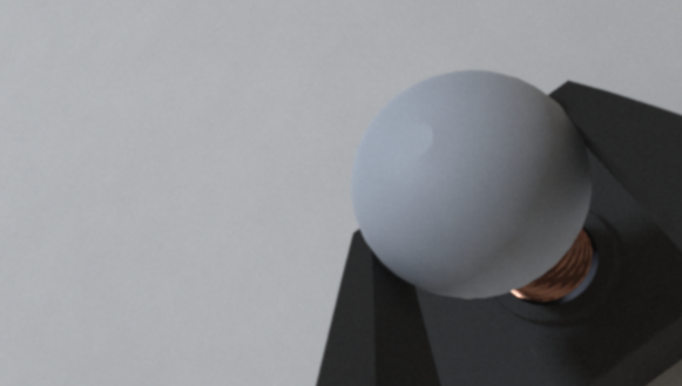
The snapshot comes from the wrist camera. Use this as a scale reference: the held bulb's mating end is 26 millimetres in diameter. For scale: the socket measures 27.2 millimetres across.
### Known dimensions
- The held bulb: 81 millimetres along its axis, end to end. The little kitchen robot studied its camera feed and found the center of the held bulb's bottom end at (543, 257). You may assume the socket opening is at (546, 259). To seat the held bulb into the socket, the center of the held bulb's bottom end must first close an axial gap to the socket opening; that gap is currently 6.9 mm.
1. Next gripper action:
Tilt the held bulb's back end 2° left and 2° up in the image, pivoting on its bottom. Move the held bulb 1 mm left and 2 mm up in the image. Then push it straight in.
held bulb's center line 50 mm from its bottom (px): (475, 195)
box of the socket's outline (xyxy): [499, 215, 598, 305]
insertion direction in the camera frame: [0.65, 0.35, 0.67]
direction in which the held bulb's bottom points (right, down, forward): [0.62, 0.32, 0.71]
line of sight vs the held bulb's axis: 23°
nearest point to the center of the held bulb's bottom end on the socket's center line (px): (538, 252)
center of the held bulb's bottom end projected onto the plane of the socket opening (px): (552, 265)
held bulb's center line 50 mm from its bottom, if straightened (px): (466, 190)
